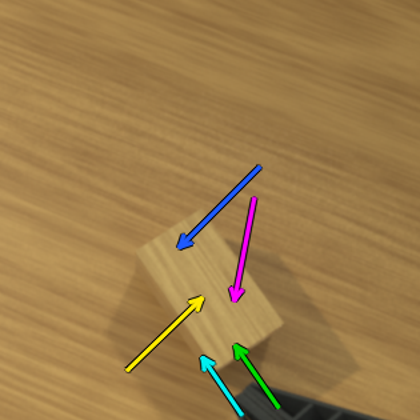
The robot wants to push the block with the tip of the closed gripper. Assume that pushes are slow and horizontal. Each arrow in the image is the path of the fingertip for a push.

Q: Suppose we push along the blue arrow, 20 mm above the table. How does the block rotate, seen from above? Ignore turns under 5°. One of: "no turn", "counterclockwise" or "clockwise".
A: counterclockwise
